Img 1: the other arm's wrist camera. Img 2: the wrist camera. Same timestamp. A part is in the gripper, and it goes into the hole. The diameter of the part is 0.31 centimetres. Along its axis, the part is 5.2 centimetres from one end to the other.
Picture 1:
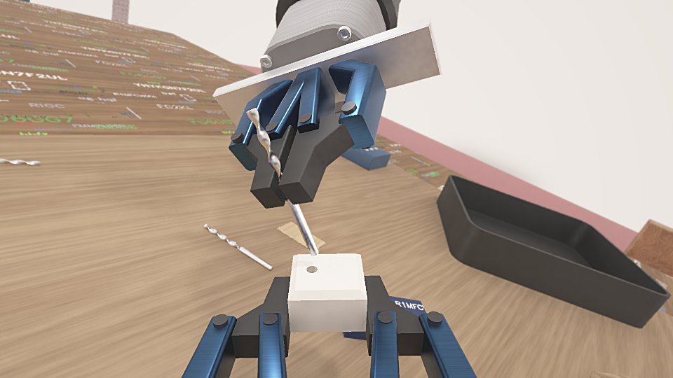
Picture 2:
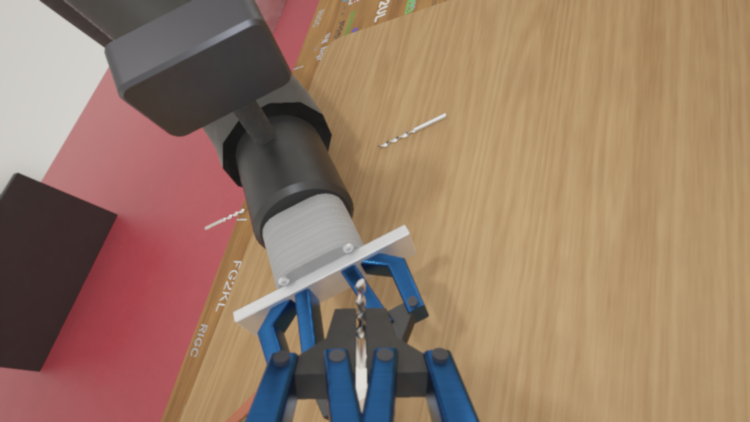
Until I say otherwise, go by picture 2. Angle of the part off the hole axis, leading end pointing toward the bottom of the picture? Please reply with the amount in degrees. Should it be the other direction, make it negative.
6
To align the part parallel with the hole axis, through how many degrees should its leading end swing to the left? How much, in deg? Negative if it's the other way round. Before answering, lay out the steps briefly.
Leading end at [361, 365]
50 mm back along its center line: [360, 285]
If it were straight, that would be at [306, 306]
The difference has a component of 50.5 px to the right
At about 3.33 px/mm, that's 50.5 / 3.33 = 15.2 mm
Its rear end leans asin(15.2 / 50) = 18° that way, so its leading end points to the left
Final answer: -18
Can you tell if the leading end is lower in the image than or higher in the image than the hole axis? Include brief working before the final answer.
Leading end at [361, 365], hole at [365, 363]
Gap along the axis ≈ 4.8 mm
Pushed straight in, it lands at [365, 370]
Its miss has a component of 6.9 px toward the bottom of the picture
Scale that way ≈ 2.63 px/mm
Offset = 6.9 / 2.63 = 2.6 mm
Final answer: Lower
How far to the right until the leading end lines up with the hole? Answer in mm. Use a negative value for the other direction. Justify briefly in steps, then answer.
Leading end at [361, 365], hole at [365, 363]
Gap along the axis ≈ 4.8 mm
Pushed straight in, it lands at [365, 370]
Its miss has a component of 0.5 px to the left
Scale that way ≈ 2.5 px/mm
Offset = 0.5 / 2.5 = 0.2 mm
Final answer: 0.2
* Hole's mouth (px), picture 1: [311, 269]
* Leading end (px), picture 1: [315, 253]
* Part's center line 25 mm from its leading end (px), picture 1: [287, 191]
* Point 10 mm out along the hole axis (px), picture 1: [311, 245]
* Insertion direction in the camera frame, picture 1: [0.01, 0.89, 0.45]
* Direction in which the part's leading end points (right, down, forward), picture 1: [0.33, 0.85, 0.42]
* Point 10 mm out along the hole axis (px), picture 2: [357, 353]
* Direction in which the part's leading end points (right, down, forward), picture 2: [0.00, 0.72, 0.69]
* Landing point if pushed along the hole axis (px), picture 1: [315, 264]
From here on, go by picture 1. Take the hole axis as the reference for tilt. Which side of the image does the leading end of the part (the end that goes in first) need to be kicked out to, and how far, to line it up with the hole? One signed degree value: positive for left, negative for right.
19°
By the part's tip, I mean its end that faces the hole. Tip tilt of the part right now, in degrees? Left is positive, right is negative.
-19°
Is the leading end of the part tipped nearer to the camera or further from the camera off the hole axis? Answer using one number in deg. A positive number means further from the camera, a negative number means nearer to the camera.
-1
